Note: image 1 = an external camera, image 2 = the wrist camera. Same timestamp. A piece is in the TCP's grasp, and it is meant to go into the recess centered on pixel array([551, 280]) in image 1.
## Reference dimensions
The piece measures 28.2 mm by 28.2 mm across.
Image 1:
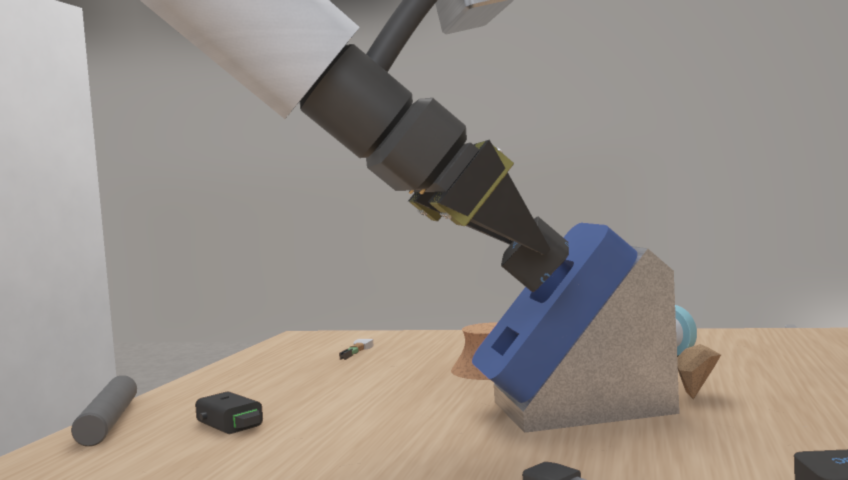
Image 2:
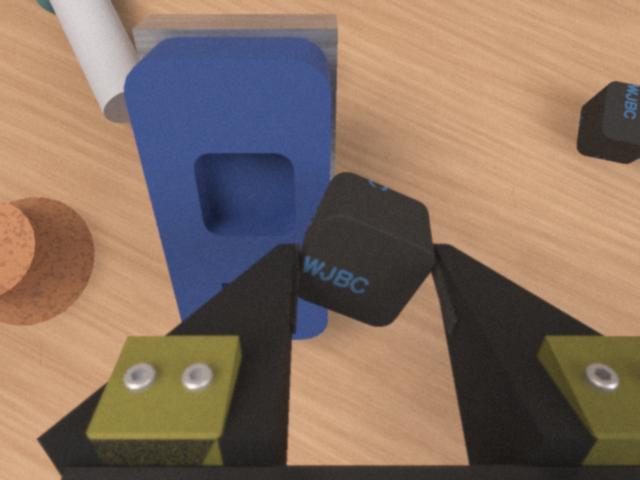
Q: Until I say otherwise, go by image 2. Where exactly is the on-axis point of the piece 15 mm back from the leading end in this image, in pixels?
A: (361, 260)
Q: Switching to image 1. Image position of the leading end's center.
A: (550, 266)
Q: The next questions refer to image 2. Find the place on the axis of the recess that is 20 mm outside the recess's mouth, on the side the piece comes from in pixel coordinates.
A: (237, 235)
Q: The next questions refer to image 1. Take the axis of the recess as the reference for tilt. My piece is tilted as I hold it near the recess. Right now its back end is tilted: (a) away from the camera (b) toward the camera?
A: a
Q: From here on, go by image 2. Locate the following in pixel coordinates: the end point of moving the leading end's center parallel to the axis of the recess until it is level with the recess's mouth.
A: (359, 195)
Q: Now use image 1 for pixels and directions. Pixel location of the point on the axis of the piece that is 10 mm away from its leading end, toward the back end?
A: (536, 254)
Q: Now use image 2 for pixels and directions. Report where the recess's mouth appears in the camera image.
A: (246, 197)
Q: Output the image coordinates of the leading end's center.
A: (364, 227)
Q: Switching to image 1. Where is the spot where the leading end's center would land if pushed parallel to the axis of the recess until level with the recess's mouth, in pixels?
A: (574, 286)
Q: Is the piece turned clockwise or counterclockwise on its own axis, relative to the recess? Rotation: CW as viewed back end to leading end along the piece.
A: clockwise
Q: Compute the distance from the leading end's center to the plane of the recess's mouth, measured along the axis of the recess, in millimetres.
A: 16.9
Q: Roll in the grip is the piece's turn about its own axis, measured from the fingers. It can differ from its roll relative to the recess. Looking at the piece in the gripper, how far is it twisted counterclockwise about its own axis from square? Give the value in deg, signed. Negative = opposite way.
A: -22
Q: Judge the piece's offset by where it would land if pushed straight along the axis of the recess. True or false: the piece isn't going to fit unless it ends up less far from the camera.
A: False
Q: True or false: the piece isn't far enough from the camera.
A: True
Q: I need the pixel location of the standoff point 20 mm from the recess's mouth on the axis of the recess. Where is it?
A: (525, 258)
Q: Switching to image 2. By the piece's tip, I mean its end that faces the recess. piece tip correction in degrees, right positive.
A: -7
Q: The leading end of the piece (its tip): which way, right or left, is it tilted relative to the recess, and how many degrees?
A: Right, 7°
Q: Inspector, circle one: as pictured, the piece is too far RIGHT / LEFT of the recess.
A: Right
